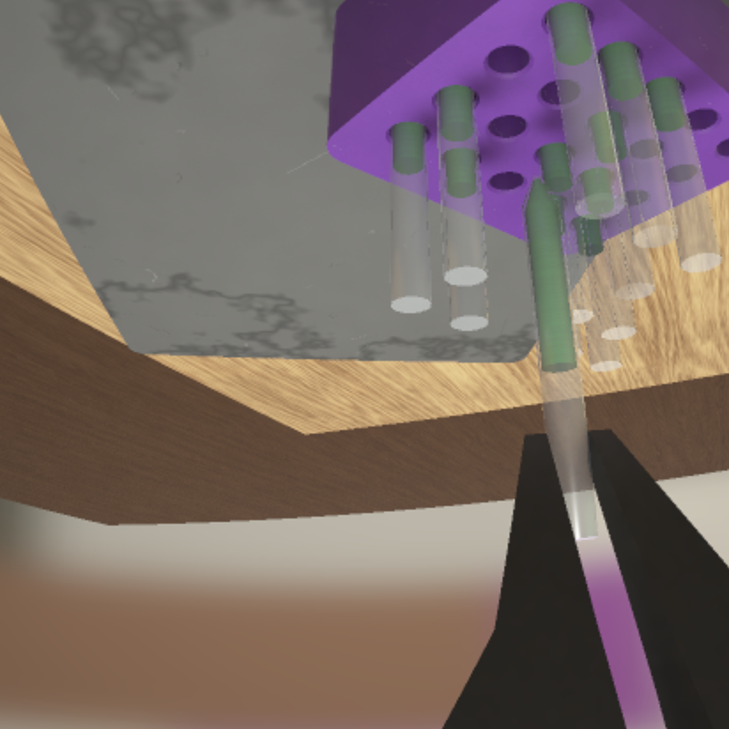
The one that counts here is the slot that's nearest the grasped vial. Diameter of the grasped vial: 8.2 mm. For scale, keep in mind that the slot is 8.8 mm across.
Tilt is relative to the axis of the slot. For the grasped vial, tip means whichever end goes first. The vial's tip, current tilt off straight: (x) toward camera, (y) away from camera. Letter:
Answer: x

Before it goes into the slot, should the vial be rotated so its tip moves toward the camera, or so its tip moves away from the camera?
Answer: It should be rotated so its tip moves away from the camera.

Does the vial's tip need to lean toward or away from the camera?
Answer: It needs to lean away from the camera.

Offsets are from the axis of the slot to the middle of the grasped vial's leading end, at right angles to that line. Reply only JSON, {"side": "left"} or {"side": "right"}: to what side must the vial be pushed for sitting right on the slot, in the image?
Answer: {"side": "left"}

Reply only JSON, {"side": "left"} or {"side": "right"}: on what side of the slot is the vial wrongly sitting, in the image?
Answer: {"side": "right"}
